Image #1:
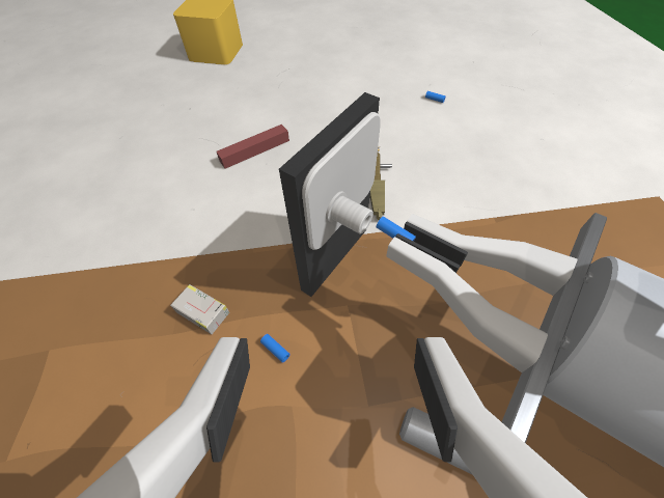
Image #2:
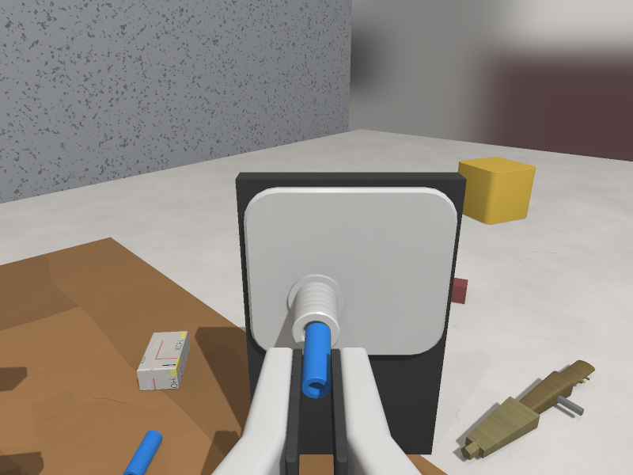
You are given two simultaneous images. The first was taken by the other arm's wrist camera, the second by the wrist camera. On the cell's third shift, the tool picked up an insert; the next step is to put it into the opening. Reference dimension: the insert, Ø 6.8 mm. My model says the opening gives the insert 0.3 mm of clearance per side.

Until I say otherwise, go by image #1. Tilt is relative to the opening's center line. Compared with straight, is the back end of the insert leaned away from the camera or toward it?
Away from the camera
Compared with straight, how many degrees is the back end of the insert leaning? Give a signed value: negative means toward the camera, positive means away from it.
+4.2°
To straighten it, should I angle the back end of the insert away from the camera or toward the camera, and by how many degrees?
Toward the camera, 4.2 degrees
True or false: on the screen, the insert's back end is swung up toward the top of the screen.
False
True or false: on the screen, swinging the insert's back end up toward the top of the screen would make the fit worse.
False
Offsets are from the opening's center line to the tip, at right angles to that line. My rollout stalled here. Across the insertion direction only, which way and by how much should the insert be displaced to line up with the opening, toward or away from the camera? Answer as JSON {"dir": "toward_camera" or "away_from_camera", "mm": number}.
{"dir": "away_from_camera", "mm": 3.6}
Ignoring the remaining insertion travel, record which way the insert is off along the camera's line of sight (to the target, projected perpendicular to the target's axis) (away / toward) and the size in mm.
Toward, 3.6 mm
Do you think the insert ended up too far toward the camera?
Yes
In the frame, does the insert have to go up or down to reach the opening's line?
It has to go down in the frame.
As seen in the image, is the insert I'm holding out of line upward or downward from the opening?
upward
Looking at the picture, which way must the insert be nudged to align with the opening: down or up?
Down
